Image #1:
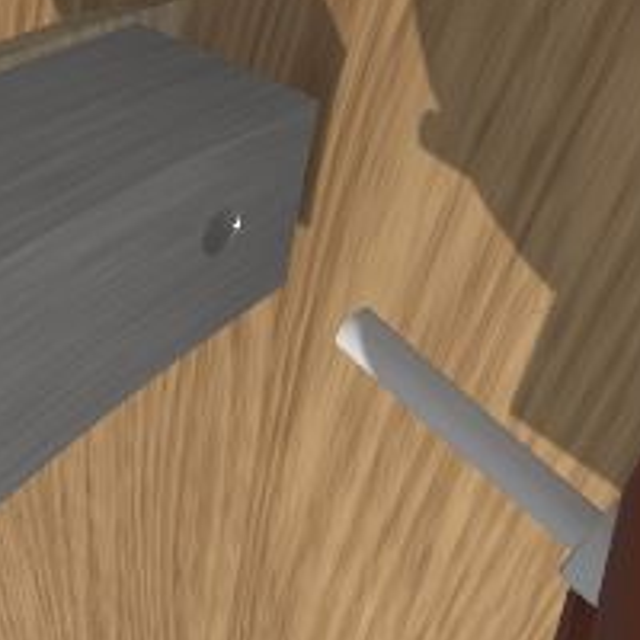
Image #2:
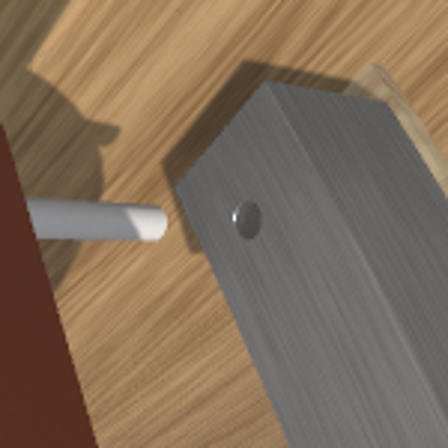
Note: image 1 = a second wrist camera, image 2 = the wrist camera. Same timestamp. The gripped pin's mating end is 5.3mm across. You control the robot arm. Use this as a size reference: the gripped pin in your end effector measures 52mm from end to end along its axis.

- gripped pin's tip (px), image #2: [153, 222]
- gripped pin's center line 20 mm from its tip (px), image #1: [482, 441]
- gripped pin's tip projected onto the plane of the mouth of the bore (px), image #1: [209, 247]
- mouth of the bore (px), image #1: [221, 231]
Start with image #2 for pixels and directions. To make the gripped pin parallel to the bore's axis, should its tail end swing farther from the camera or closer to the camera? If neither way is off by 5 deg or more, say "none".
farther
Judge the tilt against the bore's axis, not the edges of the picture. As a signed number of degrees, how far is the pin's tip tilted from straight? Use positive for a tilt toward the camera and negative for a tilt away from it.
-12°
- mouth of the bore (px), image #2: [247, 220]
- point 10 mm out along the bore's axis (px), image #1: [283, 265]
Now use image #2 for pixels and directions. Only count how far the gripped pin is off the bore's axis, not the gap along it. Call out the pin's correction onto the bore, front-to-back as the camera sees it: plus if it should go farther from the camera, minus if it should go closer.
+2.3 mm
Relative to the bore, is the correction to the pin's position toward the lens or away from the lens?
Away from the lens
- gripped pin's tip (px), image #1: [353, 326]
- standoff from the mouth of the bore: 22.0 mm
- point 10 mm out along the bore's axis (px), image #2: [203, 219]
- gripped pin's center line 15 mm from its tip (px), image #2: [83, 220]
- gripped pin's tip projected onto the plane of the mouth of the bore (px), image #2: [257, 225]
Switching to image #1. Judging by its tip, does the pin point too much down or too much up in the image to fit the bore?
up
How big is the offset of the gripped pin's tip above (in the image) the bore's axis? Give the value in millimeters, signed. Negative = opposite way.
-2.3
